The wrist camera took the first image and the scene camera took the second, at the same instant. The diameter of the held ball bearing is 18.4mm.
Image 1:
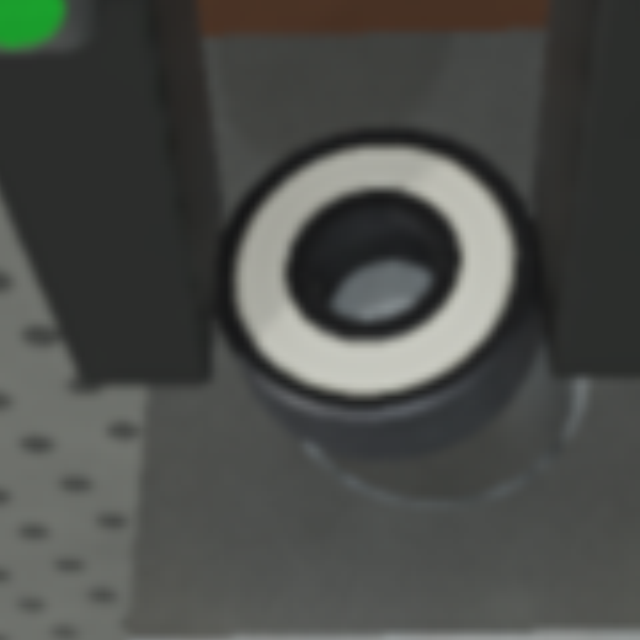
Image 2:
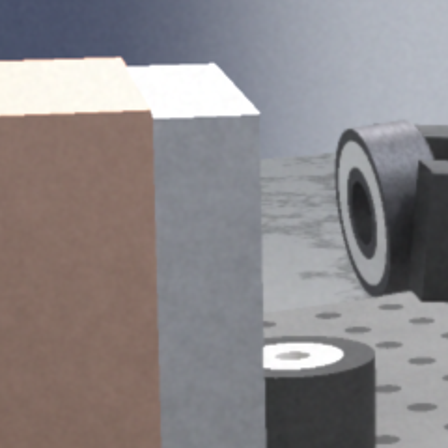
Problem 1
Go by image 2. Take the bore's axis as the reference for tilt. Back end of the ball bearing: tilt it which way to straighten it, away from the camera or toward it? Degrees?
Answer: Toward the camera, 7°
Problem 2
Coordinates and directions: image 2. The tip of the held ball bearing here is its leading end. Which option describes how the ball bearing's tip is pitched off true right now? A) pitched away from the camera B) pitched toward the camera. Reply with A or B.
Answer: B
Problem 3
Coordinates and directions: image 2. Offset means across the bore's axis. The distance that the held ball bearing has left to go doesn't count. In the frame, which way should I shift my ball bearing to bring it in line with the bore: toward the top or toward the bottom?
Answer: bottom
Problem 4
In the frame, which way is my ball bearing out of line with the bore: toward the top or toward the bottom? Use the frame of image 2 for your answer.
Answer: top
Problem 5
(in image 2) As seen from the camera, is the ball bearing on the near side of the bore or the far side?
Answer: far
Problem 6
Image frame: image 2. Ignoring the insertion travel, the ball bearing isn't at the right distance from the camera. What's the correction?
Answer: Bring it closer to the camera.
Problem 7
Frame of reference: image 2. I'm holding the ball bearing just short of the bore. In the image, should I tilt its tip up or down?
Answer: Up
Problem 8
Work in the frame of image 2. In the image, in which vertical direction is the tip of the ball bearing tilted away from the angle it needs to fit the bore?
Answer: Down
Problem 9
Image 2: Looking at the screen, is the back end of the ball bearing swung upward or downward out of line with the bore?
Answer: upward
